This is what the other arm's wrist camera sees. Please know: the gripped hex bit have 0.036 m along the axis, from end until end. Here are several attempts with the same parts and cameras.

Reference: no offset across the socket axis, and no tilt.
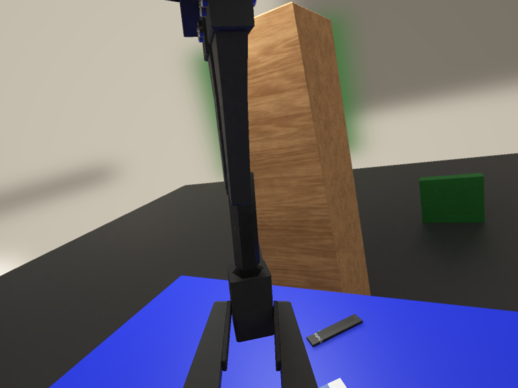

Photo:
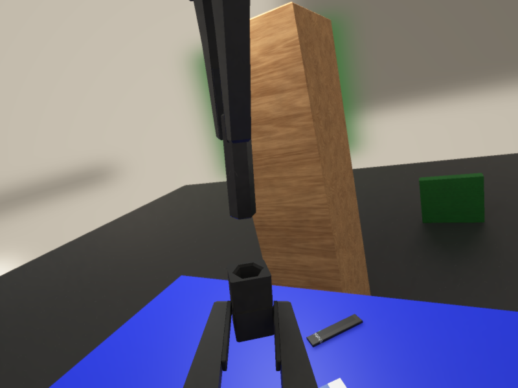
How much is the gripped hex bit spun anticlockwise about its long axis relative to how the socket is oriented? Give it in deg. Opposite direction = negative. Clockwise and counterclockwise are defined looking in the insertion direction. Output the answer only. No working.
0

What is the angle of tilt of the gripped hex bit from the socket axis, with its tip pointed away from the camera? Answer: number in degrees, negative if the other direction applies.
0

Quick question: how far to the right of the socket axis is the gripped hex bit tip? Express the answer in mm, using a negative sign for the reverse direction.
-0.1

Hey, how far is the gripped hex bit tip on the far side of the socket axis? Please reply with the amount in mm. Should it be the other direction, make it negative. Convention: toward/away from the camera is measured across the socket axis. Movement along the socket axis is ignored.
-0.2

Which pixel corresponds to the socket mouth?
[248, 270]

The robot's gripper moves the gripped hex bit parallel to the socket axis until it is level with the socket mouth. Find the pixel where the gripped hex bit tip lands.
[247, 270]

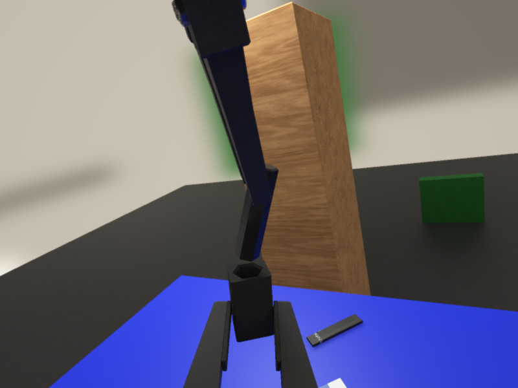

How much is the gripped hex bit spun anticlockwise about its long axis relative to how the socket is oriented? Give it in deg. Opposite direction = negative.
-14

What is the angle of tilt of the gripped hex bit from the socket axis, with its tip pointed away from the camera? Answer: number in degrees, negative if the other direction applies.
4

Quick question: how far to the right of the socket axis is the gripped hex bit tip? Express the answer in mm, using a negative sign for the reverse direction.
-0.1

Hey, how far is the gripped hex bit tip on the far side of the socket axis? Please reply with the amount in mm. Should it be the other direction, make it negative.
1.7

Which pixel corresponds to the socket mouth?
[248, 270]

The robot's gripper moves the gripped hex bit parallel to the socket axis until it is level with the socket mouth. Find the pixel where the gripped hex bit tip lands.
[247, 268]

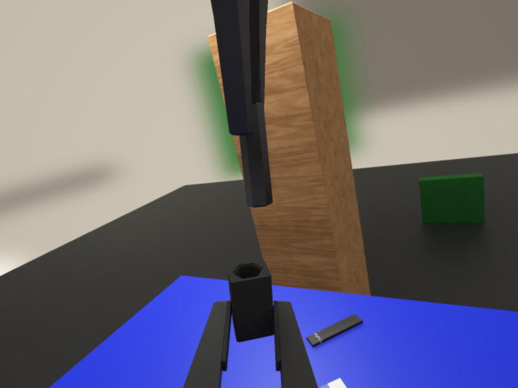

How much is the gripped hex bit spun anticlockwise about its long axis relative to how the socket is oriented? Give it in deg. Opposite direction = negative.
-11

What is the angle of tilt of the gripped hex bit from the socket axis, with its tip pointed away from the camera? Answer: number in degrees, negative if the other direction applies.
-7

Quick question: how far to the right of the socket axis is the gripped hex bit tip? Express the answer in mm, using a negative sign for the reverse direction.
6.3

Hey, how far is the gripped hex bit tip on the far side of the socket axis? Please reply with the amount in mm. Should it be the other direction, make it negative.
2.1

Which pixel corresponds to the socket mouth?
[248, 270]

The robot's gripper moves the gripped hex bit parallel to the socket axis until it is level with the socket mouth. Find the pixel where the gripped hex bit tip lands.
[264, 266]

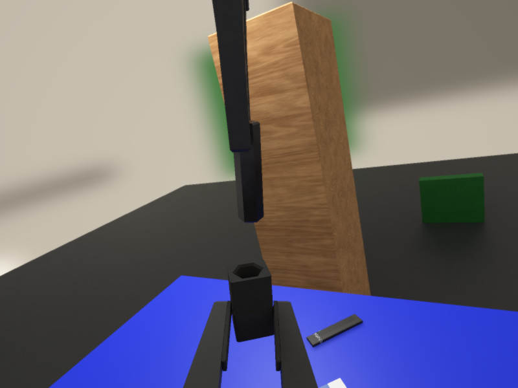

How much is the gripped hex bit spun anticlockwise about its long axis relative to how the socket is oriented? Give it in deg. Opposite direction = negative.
-12

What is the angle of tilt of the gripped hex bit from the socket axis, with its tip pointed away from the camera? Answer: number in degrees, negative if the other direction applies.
6

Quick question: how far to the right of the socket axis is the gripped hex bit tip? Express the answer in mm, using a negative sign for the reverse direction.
2.8

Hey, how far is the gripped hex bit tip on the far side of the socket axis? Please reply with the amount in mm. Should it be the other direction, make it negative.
4.2

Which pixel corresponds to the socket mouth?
[248, 270]

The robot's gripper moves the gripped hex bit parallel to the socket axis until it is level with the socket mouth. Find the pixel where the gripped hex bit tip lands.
[254, 264]

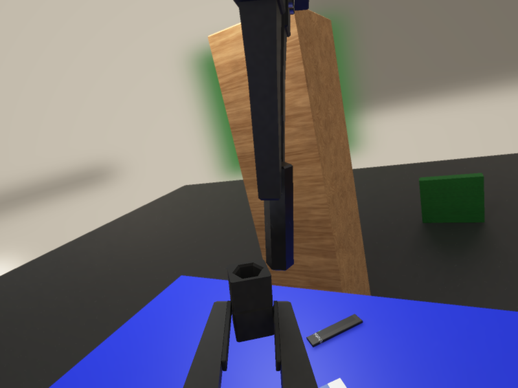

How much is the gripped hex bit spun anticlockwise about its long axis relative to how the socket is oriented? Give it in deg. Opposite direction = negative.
-20

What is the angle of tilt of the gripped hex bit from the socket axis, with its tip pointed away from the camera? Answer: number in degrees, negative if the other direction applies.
2

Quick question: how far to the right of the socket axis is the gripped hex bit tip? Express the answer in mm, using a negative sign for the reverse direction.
11.8

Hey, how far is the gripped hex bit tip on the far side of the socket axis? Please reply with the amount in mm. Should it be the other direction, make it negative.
-8.6

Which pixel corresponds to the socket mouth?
[248, 270]

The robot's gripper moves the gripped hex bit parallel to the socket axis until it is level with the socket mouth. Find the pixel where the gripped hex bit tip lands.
[280, 280]

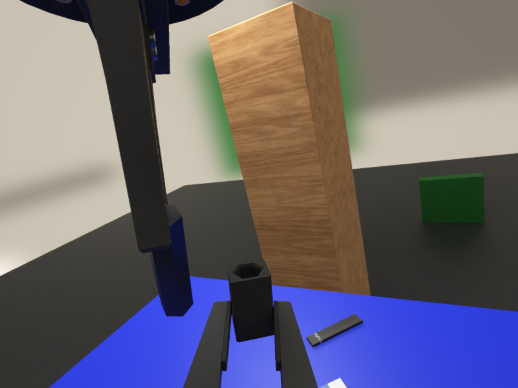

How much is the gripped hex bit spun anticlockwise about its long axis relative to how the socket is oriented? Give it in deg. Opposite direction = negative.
-10

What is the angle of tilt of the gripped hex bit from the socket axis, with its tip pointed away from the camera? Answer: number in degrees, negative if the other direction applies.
21

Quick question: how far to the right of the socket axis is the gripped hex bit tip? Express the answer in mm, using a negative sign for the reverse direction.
-24.9

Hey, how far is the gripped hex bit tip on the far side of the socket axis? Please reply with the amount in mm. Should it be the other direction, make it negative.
-19.6

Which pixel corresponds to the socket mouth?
[248, 270]

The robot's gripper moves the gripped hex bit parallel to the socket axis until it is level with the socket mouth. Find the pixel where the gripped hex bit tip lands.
[179, 314]

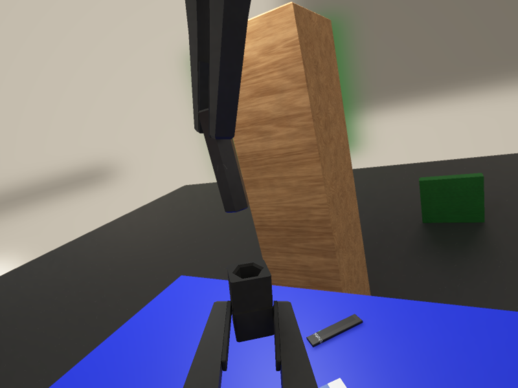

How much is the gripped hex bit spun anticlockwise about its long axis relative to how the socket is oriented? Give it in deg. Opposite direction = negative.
15

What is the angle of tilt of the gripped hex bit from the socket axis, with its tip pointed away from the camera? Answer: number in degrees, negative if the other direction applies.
-3

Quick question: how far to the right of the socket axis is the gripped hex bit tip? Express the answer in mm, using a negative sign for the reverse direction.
-1.9

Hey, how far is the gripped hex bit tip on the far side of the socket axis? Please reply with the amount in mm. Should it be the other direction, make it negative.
0.3

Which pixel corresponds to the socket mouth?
[248, 270]

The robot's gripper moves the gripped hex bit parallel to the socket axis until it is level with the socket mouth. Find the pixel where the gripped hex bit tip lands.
[243, 270]
